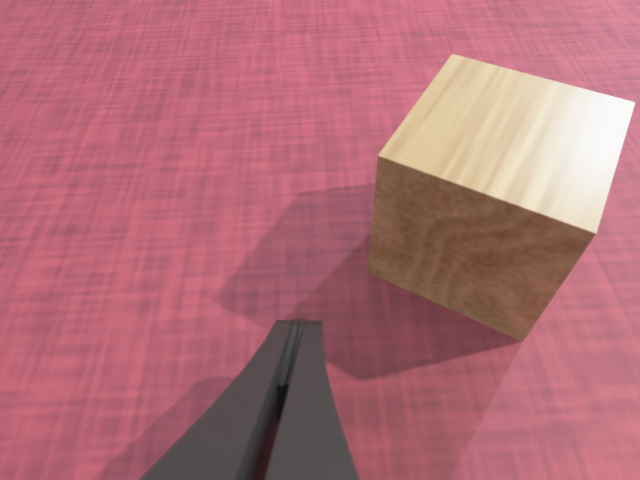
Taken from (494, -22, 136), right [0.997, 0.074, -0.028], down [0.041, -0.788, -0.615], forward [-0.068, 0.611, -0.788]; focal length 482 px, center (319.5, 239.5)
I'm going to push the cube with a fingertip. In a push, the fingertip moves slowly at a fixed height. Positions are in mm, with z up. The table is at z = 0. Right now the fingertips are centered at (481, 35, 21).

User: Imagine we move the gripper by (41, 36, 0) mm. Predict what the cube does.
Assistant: It slides along with almost no turn.

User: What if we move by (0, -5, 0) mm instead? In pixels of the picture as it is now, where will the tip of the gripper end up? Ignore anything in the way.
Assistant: (298, 352)

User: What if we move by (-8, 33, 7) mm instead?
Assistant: (283, 219)

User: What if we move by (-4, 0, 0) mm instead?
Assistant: (283, 333)

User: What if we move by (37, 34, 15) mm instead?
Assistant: (444, 202)
